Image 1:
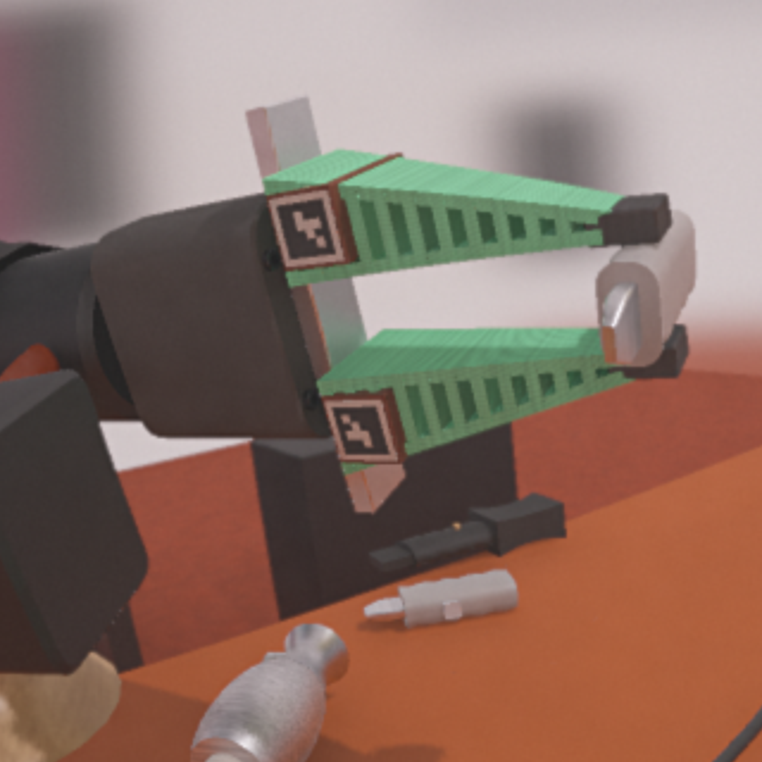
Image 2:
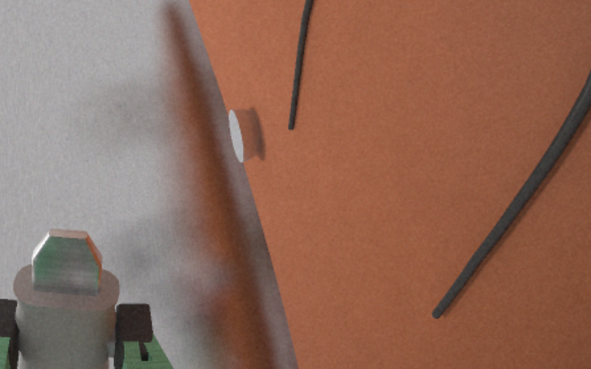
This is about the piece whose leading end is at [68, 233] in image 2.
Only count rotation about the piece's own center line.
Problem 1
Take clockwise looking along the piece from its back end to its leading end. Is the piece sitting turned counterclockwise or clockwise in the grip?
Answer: counterclockwise

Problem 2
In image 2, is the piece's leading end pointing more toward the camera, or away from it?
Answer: toward
